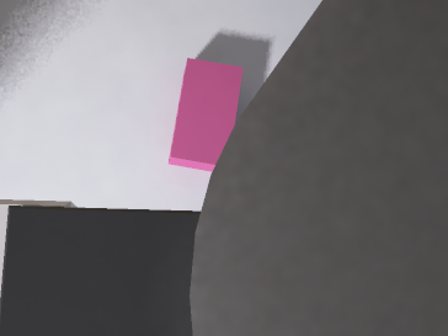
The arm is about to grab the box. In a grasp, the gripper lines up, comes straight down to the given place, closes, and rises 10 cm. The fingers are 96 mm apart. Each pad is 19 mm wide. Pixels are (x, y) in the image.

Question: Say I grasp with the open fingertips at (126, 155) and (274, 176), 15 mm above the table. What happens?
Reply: It's held firmly, and lifts cleanly.
